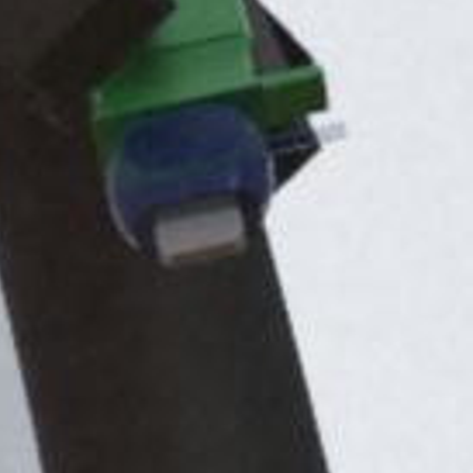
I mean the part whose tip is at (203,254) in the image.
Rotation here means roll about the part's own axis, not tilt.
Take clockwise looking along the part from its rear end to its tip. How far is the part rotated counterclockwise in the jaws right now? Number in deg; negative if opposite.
32
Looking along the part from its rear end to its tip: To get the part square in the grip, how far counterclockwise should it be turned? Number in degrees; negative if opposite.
-32
